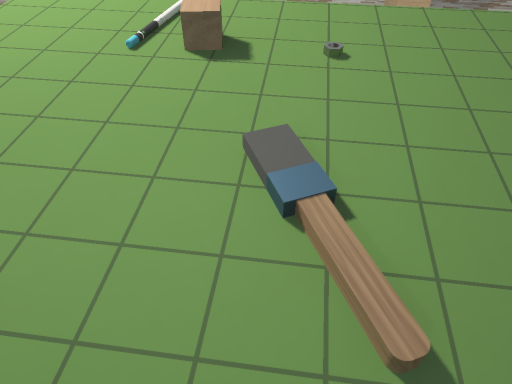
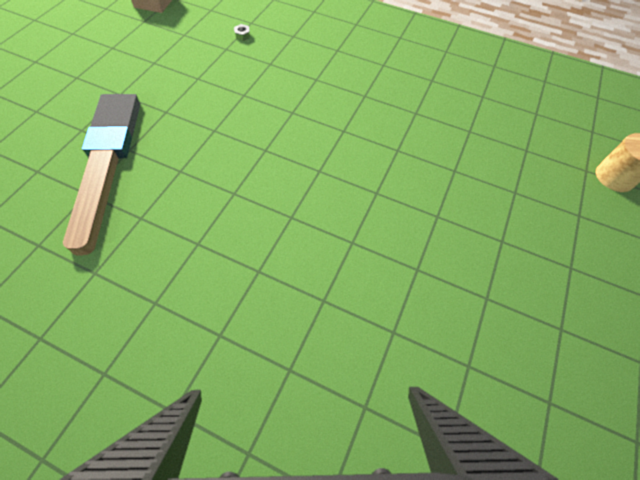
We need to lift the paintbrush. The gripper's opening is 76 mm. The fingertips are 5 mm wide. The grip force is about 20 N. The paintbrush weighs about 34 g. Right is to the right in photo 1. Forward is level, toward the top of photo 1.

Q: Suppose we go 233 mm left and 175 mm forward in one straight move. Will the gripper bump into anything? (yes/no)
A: no
